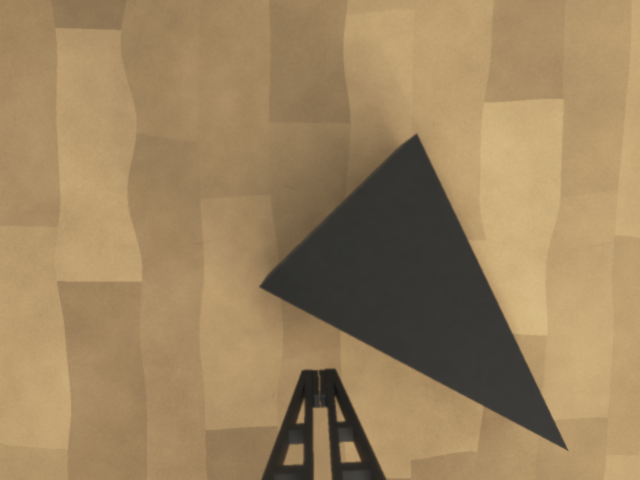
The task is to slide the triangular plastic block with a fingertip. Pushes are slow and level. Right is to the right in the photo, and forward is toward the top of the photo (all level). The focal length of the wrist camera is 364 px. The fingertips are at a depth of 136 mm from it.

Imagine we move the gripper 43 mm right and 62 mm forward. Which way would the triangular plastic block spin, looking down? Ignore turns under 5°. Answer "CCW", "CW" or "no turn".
CW

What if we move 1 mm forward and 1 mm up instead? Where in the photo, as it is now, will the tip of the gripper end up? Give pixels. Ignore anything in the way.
[318, 372]
